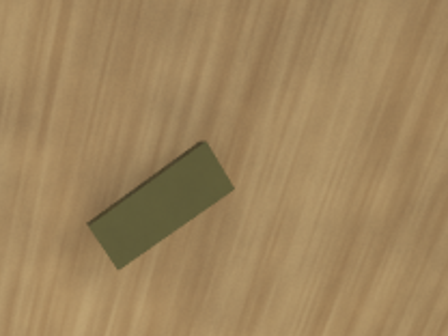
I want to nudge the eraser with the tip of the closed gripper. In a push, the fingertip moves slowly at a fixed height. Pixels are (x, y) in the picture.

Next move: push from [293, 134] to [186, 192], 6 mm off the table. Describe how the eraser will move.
It slides along with almost no turn.
